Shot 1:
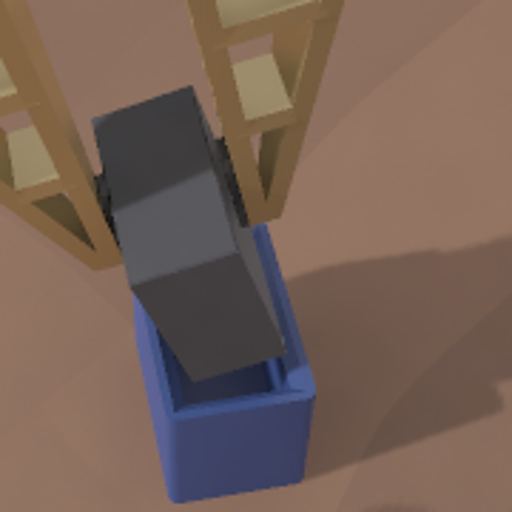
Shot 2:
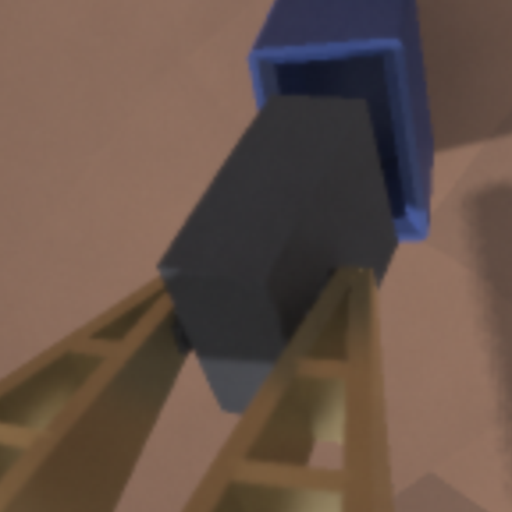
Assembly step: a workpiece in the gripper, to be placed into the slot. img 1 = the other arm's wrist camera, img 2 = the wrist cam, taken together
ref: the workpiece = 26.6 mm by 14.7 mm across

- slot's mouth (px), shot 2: (340, 149)
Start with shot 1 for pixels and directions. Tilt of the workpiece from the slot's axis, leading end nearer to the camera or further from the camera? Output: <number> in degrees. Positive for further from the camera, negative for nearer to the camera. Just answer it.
12
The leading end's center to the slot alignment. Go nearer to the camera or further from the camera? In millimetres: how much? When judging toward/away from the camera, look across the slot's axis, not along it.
0.0 mm
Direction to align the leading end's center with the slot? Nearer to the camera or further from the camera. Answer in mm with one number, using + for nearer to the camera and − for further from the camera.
0.0
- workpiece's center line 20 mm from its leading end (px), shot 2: (286, 263)
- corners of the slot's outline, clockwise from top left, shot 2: (271, 69), (381, 60), (406, 224), (304, 231)
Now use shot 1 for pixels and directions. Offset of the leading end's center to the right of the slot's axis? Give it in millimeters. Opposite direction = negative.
0.1
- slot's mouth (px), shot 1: (218, 313)
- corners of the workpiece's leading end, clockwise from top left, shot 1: (156, 233), (244, 205), (288, 355), (194, 383)
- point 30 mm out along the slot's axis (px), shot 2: (316, 264)
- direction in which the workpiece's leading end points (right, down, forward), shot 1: [0.29, 0.46, 0.84]
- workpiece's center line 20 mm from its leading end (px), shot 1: (190, 235)
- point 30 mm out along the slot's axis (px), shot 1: (221, 193)
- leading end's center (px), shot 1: (219, 291)
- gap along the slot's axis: 6.1 mm
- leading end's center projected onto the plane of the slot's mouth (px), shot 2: (341, 150)
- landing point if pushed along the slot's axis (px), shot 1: (219, 313)
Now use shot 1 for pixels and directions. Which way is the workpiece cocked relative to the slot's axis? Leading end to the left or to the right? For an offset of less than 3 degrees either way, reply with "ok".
right
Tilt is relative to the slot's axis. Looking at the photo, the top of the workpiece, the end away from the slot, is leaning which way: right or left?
left
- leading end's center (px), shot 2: (336, 170)
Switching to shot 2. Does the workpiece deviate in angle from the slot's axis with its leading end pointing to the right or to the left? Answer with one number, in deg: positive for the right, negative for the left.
11
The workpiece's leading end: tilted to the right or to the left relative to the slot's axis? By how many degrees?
11 degrees right
